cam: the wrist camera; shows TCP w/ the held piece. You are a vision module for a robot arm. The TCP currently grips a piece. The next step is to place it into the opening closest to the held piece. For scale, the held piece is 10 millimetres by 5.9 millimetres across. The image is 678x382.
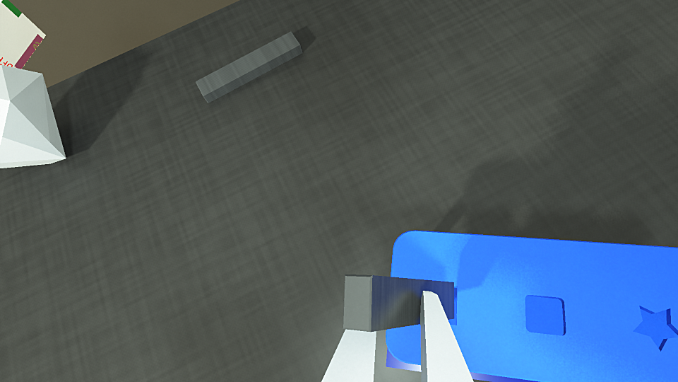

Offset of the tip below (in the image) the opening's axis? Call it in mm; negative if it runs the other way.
-0.3
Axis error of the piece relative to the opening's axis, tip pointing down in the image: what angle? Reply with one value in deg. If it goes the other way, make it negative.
-7.4
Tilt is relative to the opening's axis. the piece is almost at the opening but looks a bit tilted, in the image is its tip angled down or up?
its tip is angled up.
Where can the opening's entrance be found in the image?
(444, 304)
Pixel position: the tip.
(444, 299)
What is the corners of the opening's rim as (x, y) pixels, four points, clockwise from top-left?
(433, 284), (457, 286), (456, 325), (431, 322)
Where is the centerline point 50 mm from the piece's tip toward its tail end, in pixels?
(362, 302)
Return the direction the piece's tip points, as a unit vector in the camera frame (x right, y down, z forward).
[0.52, 0.21, 0.83]
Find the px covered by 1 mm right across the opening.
3.4
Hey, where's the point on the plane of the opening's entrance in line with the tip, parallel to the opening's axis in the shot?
(443, 303)
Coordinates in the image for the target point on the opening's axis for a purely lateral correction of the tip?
(445, 300)
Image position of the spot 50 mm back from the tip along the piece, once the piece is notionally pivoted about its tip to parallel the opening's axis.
(449, 260)
